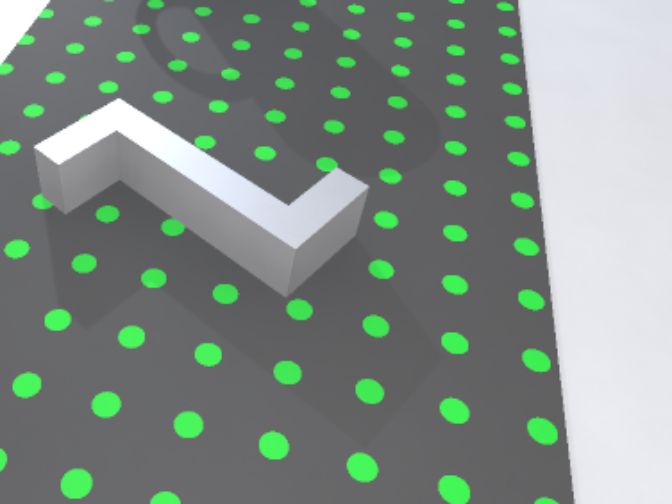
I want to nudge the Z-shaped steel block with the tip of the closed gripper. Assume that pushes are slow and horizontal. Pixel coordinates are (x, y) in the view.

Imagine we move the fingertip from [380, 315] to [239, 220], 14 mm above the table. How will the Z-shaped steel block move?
It slides along with almost no turn.
